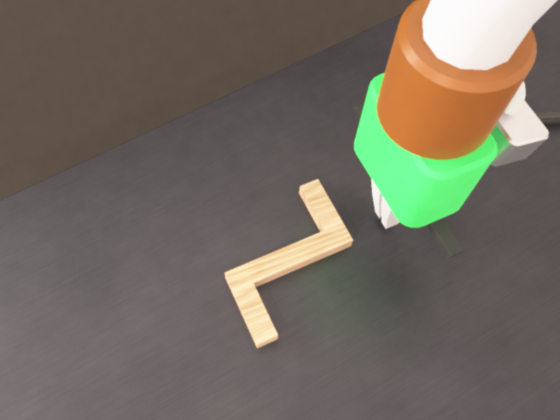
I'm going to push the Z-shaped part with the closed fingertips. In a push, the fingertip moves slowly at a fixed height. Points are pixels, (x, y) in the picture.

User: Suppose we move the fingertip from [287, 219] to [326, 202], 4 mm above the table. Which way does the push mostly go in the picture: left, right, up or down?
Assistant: right

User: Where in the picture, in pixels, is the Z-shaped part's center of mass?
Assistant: [289, 258]

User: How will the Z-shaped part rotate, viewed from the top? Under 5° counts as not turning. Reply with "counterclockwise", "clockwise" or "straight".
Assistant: clockwise
